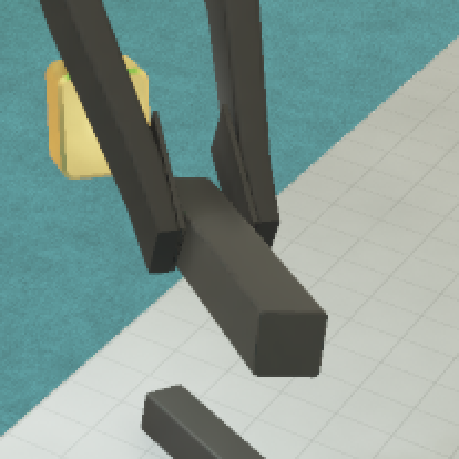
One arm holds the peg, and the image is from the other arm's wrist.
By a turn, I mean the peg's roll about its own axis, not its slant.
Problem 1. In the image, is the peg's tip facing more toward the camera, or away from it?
toward

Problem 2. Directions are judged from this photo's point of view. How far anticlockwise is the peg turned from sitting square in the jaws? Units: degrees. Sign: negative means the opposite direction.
-8
